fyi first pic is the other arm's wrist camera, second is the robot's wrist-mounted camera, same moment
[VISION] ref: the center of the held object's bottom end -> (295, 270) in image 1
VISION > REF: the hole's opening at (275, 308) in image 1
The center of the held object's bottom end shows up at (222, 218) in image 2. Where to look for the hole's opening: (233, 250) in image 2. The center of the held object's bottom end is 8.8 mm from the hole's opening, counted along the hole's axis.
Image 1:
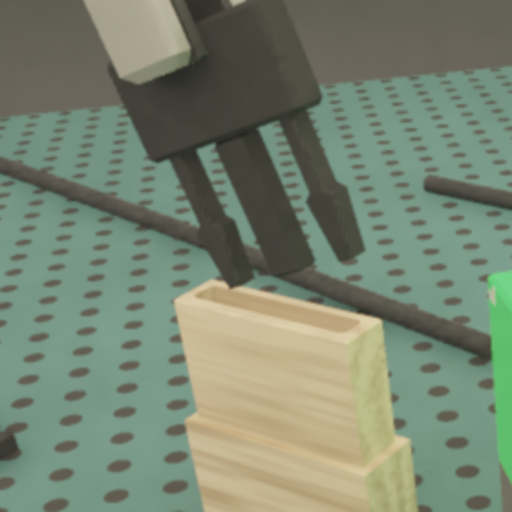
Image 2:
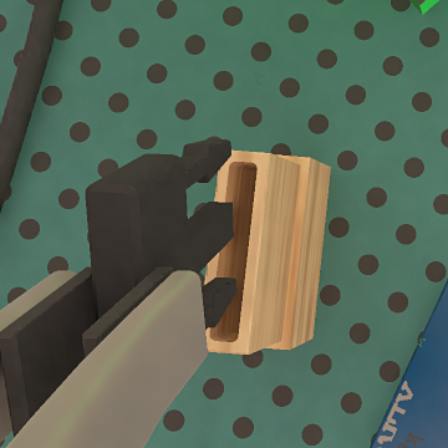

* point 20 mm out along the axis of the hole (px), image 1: (258, 206)
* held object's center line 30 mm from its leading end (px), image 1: (223, 109)
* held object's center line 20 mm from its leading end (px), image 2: (182, 255)
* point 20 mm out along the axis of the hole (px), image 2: (198, 251)
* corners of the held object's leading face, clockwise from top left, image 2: (207, 138), (230, 139), (236, 294), (214, 293)
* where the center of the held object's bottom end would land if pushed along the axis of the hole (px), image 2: (236, 219)
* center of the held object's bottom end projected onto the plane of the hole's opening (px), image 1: (302, 314)

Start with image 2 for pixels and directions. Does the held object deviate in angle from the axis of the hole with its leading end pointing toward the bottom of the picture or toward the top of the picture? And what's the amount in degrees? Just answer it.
up, 20.4°

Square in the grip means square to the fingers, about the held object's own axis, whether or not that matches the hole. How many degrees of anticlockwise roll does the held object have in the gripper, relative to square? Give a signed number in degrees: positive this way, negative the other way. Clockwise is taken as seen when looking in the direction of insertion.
-2.7

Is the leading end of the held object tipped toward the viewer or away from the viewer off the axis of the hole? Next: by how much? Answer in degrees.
toward, 0.3°

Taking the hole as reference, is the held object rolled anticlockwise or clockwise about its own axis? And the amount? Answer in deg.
anticlockwise, 2.1°

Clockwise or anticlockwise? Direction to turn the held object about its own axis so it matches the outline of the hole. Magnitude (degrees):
clockwise, 2.1°

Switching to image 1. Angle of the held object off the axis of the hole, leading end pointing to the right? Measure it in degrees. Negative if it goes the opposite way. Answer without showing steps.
15.0
